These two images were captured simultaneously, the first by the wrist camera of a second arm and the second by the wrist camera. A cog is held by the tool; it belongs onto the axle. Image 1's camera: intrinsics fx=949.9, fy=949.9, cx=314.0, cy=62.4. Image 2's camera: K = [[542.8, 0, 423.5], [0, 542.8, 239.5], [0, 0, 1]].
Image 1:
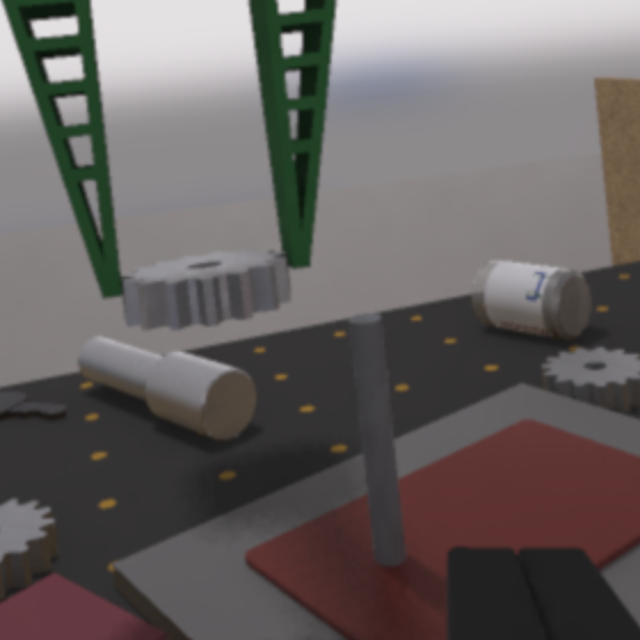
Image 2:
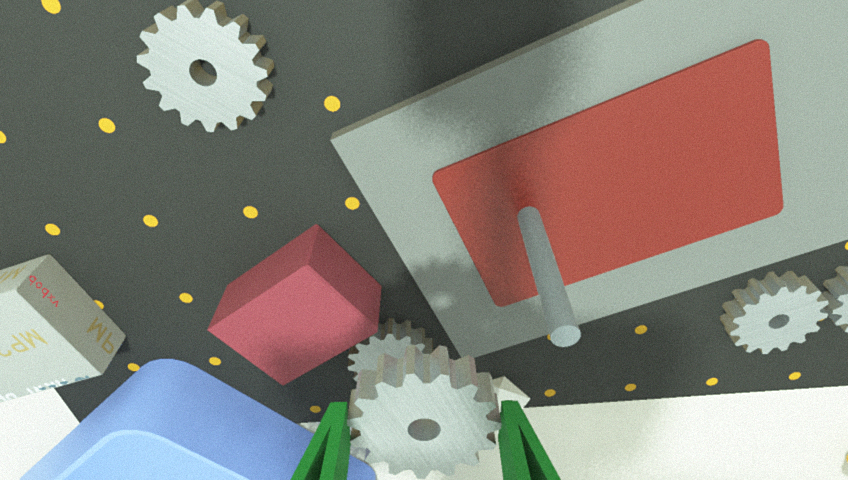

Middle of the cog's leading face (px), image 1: (209, 308)
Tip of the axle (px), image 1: (364, 318)
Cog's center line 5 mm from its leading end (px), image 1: (206, 284)
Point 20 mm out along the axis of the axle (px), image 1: (355, 230)
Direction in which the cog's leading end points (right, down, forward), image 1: [0.12, 0.99, -0.04]
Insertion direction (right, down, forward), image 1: [0.11, 0.99, 0.03]
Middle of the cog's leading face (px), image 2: (423, 399)
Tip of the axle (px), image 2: (565, 336)
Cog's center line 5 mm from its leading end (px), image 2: (424, 416)
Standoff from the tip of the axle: 11 mm
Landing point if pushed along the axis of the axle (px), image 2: (423, 365)
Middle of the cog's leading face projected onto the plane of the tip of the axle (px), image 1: (215, 358)

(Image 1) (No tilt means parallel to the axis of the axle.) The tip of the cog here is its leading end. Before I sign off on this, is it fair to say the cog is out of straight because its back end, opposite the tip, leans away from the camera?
Yes

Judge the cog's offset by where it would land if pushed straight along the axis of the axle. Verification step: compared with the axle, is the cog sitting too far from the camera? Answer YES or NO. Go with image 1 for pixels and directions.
NO

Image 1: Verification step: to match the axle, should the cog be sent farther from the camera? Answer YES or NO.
YES

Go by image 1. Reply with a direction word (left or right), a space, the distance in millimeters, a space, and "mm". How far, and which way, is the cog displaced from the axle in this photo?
left 33 mm

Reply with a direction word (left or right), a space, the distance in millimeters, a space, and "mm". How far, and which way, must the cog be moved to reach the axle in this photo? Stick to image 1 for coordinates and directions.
right 33 mm

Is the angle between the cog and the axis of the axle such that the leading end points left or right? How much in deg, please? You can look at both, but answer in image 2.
Left, 1°

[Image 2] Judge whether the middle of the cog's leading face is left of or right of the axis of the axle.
Left

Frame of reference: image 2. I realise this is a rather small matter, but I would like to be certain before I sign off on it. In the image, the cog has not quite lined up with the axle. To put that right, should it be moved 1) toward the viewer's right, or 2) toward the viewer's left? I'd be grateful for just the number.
1

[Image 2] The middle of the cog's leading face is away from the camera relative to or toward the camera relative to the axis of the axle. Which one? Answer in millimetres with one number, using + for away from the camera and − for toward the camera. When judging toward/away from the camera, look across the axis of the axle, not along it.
4

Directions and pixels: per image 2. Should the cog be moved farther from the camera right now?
No
